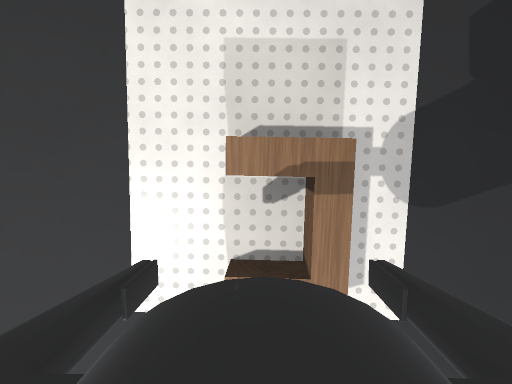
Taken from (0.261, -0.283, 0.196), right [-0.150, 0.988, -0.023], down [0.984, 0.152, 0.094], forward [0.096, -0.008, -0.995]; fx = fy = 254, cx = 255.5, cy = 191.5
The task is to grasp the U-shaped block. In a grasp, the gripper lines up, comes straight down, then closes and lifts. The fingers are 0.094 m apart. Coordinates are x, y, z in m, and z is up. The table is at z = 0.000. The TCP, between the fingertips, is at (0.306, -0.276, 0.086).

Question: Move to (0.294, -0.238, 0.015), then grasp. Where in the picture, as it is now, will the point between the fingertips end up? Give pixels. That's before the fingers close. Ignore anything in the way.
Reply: (316, 223)

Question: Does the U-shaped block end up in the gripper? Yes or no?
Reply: Yes
